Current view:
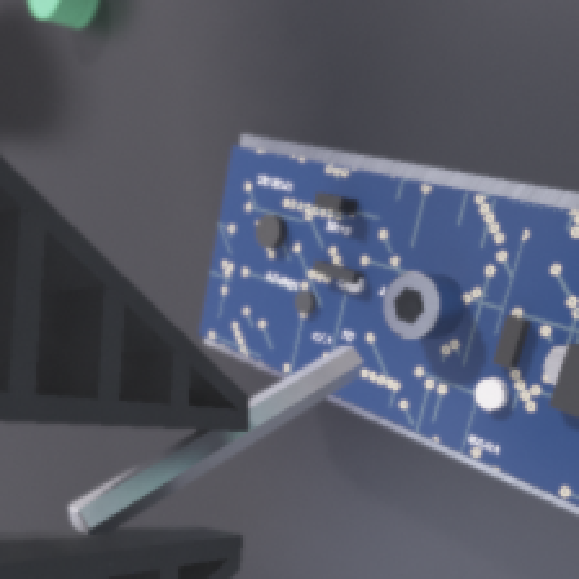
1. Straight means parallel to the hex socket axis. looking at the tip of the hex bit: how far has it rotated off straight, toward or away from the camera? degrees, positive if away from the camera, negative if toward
-10°

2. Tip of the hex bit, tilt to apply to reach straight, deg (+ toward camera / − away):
-10°

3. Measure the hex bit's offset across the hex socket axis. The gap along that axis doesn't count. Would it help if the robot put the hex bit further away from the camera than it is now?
No

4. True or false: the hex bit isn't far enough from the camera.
False

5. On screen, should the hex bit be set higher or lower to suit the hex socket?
higher

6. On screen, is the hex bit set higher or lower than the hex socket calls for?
lower

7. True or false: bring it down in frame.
False

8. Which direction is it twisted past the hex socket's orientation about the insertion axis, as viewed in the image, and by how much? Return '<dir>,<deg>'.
counterclockwise,18

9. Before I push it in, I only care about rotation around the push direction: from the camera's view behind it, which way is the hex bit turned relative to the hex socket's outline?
Counterclockwise

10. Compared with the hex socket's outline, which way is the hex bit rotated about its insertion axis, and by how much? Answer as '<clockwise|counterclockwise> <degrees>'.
counterclockwise 18

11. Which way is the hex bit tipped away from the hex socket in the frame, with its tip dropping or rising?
rising

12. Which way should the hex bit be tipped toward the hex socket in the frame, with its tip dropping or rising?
dropping

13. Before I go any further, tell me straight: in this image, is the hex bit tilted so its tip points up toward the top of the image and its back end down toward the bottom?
Yes
